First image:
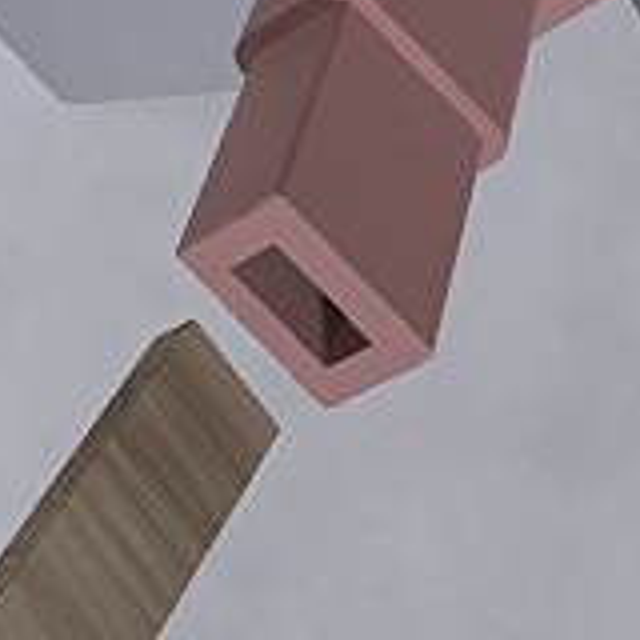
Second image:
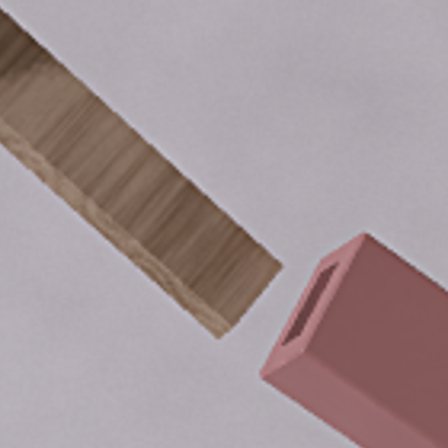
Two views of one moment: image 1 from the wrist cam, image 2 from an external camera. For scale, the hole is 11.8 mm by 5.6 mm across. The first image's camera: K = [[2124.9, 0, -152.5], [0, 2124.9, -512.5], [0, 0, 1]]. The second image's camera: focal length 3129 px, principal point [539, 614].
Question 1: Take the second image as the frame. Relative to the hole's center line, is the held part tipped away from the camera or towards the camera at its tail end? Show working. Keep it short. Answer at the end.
If it were straight, the held part would be seen about 78° from end-on
It's seen about 85° from end-on
Its tail end leans 85 - 78 = 7° away from the camera, so its tip points towards the camera
So: Away
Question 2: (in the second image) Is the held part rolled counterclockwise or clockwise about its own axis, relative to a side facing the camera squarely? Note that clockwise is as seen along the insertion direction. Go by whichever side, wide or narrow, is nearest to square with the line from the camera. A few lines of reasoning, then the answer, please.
Across its tip, its midline runs from [225, 333] to [276, 272]
Square to the camera, that would run from [221, 336] to [281, 269]
So it's rolled about 28° counterclockwise
So: Counterclockwise
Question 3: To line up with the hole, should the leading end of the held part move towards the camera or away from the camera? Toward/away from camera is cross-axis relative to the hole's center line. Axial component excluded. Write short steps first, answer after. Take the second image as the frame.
The second image: tip at [251, 302], hole at [310, 303]
The first image: tip at [217, 383], hole at [300, 306]
Let g be the gap along the axis, d the offset away from the second image's camera, and s the offset downward in the second image
s ≈ 4.1 mm
In the second image it looks 6.1 mm out along the axis: 0.98 g + 0.22 d = 6.1
In the first image it looks -4.5 mm across the axis (right is positive): -0.86 d + 0.51 s = -4.5
Solving: g = 4.5 mm, d = 7.7 mm
So: Towards
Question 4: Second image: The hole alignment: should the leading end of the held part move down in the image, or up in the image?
Up
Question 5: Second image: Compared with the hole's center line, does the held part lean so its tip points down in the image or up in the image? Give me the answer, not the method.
Down
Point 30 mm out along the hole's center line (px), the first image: [207, 594]
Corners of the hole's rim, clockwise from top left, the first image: [228, 268], [275, 243], [374, 344], [325, 368]
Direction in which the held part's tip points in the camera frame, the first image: [0.54, -0.28, 0.79]
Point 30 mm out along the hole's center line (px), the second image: [109, 162]
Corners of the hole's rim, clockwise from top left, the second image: [320, 272], [340, 259], [299, 335], [280, 347]
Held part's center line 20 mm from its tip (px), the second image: [130, 193]
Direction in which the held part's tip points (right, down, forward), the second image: [0.72, 0.65, 0.22]
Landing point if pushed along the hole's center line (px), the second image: [280, 323]
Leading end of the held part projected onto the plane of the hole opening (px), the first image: [230, 345]
